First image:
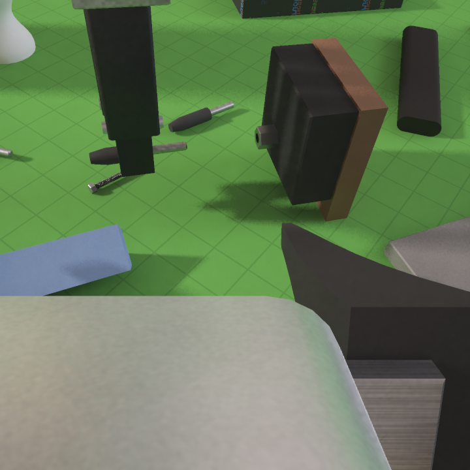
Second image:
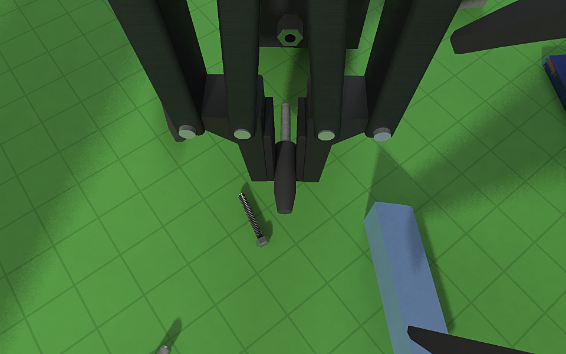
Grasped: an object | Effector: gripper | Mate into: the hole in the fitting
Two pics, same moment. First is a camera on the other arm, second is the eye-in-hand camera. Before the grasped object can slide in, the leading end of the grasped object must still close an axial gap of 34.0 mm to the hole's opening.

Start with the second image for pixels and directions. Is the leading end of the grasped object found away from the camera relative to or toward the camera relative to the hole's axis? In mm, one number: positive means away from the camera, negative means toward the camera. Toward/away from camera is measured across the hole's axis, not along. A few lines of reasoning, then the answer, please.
The second image: tip at (286, 105), hole at (290, 38)
The first image: tip at (186, 145), hole at (257, 138)
Let g be the gap along the axis, d the offset away from the second image's camera, and s the offset to the right in the second image
s ≈ -1.1 mm
In the second image it looks 24.3 mm out along the axis: 0.71 g + 0.71 d = 24.3
In the first image it looks 33.0 mm out along the axis: 0.96 g + 0.18 d - 0.21 s = 33.0
Solving: g = 34.1 mm, d = 0.1 mm
Answer: 0.1

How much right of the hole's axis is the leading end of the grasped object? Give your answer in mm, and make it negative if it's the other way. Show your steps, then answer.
Tip at (286, 105), hole at (290, 38)
Gap along the axis ≈ 34.0 mm
Pushed straight in, it lands at (287, 38)
Its miss has a component of 2.7 px left
Scale that way ≈ 2.35 px/mm
Offset = 2.7 / 2.35 = 1.1 mm
Answer: -1.1

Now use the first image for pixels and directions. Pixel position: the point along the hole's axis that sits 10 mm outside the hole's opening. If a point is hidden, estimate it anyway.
(237, 140)

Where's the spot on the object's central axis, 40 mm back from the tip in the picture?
(98, 157)

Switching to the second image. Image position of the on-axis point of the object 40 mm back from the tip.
(284, 201)

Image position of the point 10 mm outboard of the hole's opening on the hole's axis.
(289, 56)

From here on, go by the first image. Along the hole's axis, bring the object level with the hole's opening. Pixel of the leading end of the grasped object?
(256, 137)
